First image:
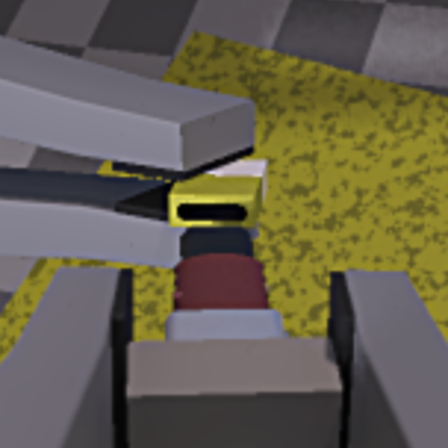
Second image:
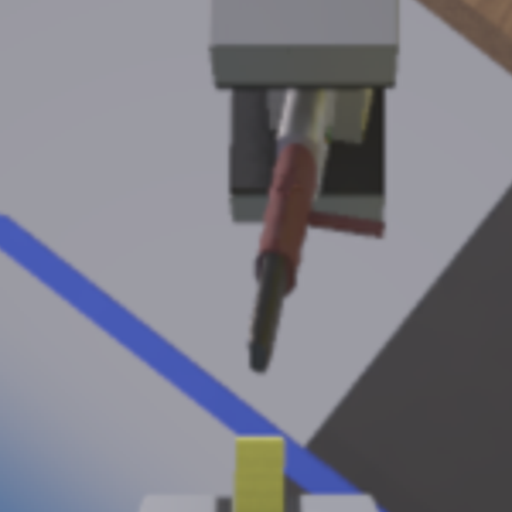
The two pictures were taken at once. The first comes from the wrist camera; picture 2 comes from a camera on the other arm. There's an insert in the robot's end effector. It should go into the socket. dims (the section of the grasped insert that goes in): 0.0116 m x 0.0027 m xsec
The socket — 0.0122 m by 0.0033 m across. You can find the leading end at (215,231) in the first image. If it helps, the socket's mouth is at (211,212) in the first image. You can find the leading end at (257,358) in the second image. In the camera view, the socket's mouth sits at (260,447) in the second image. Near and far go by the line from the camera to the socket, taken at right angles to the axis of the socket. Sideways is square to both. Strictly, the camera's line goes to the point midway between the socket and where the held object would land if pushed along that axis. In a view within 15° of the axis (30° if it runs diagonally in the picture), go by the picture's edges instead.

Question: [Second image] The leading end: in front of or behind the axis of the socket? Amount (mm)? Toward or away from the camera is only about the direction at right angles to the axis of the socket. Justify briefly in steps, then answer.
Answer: The second image: leading end at (257,358), socket at (260,447)
The first image: leading end at (215,231), socket at (211,212)
Let g be the gap along the axis, d the offset away from the second image's camera, and s the offset to the right in the second image
s ≈ -0.6 mm
In the second image it looks 11.1 mm out along the axis: 0.99 g - 0.17 d = 11.1
In the first image it looks 1.8 mm across the axis (right is positive): 0.91 d + 0.41 s = 1.8
Solving: g = 11.6 mm, d = 2.2 mm
=> Behind, 2.2 mm
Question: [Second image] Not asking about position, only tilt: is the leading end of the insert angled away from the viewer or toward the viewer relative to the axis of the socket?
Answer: Toward
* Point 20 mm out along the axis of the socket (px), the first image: (194,252)
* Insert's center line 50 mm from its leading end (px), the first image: (233,421)
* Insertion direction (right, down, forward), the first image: [0.12, -0.34, 0.93]
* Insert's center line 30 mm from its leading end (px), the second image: (301,153)
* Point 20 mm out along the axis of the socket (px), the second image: (263,289)
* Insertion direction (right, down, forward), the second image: [-0.02, 0.98, -0.17]
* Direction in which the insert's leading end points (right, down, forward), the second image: [-0.20, 0.92, -0.33]
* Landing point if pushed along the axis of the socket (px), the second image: (255,450)
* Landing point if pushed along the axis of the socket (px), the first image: (224,209)
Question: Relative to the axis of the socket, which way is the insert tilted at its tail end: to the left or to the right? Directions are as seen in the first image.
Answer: Right
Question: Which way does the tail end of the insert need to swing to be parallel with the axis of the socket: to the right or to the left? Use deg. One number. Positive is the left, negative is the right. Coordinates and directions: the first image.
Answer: 13
